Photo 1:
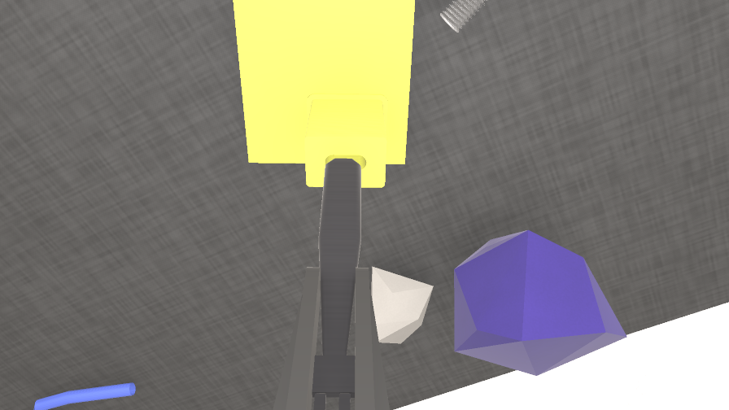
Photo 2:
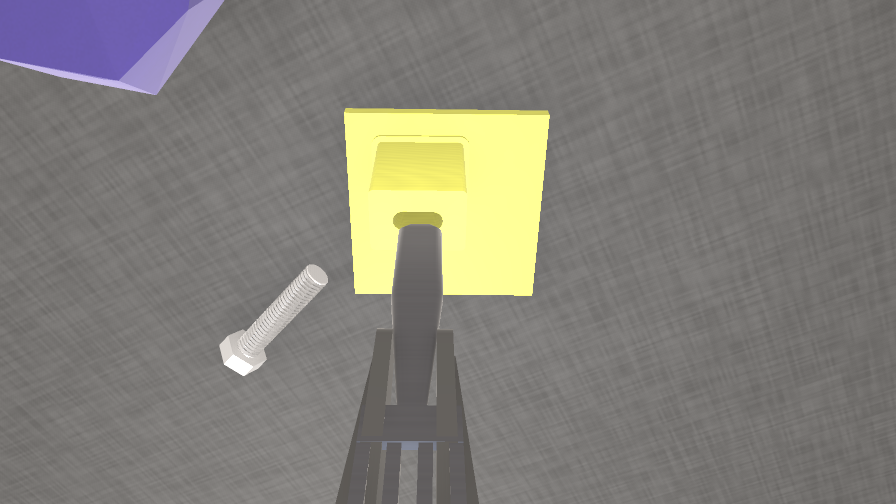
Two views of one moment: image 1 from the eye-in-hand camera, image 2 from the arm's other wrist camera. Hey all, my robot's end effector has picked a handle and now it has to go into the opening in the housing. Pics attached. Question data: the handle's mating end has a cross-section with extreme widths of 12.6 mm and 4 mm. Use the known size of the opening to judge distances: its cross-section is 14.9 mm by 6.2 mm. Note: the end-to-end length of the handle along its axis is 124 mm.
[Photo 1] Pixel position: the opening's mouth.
[345, 162]
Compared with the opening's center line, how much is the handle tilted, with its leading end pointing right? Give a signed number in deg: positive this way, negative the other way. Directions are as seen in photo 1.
0
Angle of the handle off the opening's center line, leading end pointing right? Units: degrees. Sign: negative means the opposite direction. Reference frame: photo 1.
0
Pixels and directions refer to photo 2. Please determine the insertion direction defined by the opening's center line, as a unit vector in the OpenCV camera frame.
[0.00, -0.52, 0.85]
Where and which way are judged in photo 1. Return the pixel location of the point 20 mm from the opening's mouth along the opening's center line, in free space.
[344, 190]
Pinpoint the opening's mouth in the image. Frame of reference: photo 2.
[417, 221]
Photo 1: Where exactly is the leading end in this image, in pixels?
[343, 161]
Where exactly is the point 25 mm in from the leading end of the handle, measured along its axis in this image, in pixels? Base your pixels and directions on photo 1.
[341, 203]
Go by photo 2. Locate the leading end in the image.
[420, 227]
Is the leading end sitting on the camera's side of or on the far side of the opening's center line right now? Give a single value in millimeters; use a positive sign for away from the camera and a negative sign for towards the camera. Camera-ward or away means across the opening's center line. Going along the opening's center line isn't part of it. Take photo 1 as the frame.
-1
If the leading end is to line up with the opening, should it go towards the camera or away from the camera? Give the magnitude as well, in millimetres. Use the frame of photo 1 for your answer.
1 mm away
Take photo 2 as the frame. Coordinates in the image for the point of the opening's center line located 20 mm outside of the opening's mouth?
[415, 256]
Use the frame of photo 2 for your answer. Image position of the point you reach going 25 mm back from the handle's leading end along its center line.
[418, 265]
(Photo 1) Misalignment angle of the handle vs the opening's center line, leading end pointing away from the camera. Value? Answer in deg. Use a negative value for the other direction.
-6
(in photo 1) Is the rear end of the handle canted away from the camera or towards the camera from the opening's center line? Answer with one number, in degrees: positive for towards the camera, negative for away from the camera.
-6
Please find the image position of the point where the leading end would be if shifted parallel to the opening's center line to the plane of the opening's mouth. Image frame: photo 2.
[420, 225]
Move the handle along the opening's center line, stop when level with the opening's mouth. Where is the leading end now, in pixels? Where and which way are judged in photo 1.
[343, 159]
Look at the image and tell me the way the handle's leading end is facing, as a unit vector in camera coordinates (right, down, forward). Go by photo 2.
[-0.01, -0.43, 0.90]
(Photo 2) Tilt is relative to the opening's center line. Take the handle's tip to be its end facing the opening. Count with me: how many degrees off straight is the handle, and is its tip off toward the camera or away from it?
6 degrees, away from the camera.
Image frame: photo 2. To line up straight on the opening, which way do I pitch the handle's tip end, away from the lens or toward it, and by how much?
Toward the lens, 6°
